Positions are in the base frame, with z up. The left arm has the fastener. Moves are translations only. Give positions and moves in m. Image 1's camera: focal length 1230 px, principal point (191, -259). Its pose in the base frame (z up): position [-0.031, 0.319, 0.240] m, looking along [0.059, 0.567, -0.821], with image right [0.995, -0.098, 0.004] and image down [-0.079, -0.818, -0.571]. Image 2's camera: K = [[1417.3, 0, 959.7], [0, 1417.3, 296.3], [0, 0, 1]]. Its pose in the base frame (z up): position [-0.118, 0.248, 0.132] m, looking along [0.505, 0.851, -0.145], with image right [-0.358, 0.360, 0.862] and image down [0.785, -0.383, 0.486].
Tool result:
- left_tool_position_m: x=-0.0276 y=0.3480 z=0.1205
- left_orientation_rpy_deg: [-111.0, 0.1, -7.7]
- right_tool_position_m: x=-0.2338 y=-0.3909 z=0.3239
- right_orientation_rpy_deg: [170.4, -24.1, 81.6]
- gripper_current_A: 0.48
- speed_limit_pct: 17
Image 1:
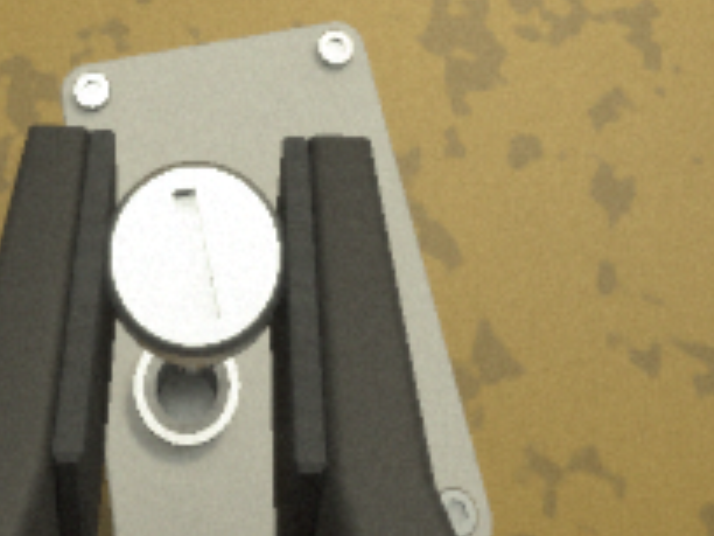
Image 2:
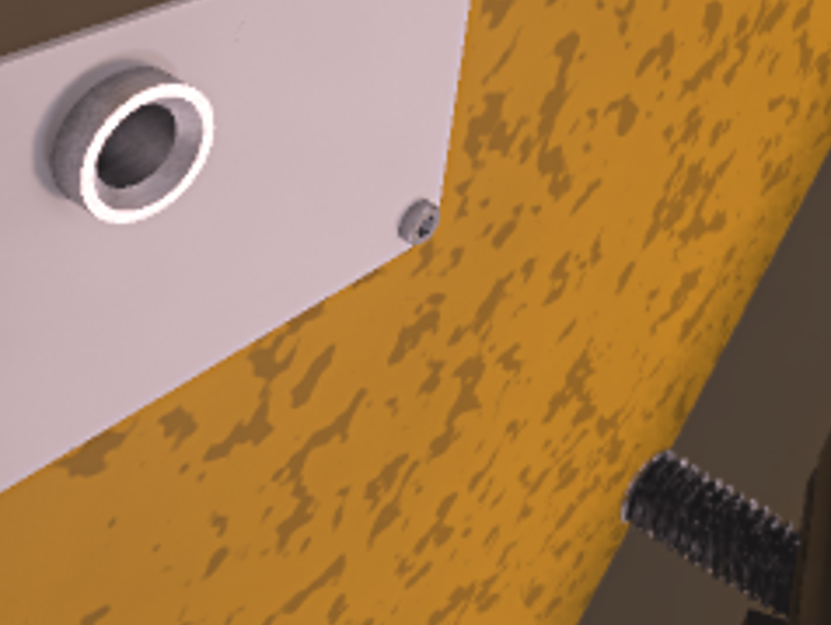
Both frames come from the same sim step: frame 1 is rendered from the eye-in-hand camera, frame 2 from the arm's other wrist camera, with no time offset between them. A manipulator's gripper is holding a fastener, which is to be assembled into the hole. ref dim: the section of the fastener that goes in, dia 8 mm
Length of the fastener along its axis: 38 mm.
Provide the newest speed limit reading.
17%
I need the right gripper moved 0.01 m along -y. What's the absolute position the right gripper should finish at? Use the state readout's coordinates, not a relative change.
x=-0.2338 y=-0.4009 z=0.3239
